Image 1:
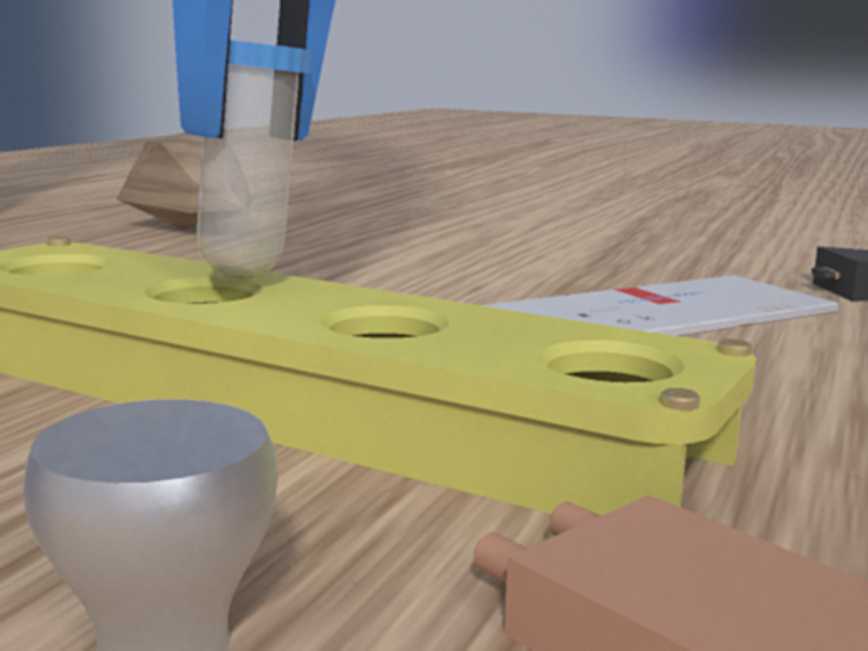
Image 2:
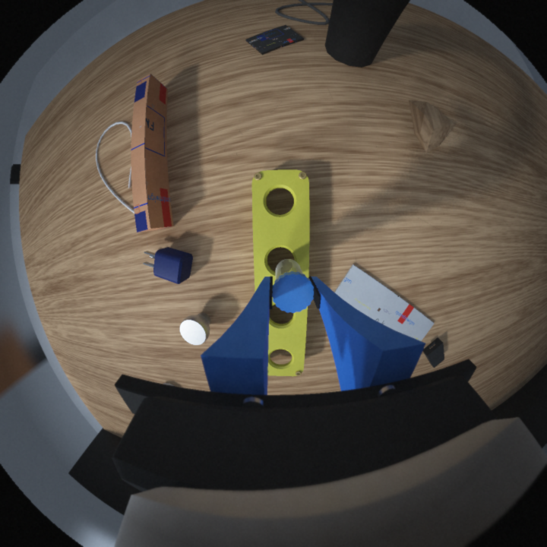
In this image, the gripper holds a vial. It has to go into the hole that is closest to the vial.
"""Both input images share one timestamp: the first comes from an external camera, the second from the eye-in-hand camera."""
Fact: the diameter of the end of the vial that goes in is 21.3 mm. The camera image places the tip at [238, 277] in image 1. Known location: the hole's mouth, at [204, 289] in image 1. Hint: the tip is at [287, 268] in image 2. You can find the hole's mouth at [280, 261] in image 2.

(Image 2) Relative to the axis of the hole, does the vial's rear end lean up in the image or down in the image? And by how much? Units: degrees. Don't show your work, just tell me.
down, 4°
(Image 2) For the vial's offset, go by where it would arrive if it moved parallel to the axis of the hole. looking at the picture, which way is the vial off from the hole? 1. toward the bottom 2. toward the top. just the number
1
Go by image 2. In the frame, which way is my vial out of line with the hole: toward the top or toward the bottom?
bottom
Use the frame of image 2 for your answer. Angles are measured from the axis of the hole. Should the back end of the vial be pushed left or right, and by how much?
Left, 5°
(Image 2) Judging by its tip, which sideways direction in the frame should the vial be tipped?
Right
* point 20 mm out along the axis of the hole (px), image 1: [201, 209]
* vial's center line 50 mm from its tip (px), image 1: [253, 72]
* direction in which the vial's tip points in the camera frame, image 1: [-0.12, 0.96, 0.24]
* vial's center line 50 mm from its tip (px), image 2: [292, 290]
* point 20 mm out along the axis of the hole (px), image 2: [279, 266]
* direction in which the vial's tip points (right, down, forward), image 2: [0.00, -0.31, 0.95]
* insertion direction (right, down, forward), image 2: [0.08, -0.25, 0.97]
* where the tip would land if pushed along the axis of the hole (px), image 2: [287, 267]
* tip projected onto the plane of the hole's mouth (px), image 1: [238, 288]
